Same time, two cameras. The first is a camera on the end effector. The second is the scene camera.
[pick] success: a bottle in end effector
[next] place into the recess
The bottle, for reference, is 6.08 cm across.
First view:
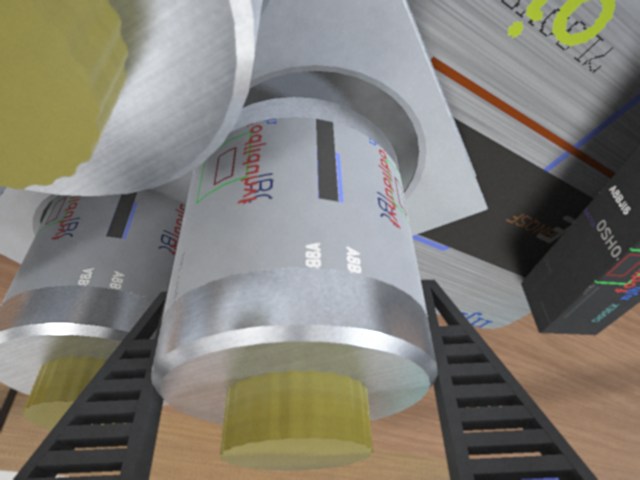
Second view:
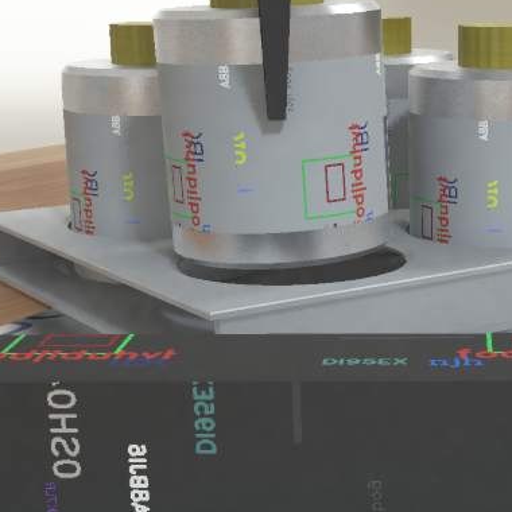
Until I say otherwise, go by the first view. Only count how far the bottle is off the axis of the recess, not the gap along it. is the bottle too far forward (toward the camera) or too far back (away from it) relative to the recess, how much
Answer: too far back, 2.2 mm
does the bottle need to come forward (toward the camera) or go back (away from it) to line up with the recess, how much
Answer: forward, 2.2 mm
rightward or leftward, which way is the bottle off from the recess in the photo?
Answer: leftward
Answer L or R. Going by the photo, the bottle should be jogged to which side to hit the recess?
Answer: R
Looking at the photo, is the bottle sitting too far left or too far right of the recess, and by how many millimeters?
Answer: Too far left, 5.3 mm
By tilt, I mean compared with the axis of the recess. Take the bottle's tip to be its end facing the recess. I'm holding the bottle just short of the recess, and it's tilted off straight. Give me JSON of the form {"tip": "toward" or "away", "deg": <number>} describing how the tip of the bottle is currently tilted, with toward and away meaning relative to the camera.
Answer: {"tip": "toward", "deg": 2.0}
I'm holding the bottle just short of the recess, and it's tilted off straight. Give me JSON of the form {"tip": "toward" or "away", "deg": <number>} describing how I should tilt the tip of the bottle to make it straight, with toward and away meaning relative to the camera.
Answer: {"tip": "away", "deg": 2.0}
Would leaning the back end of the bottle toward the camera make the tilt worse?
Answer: No
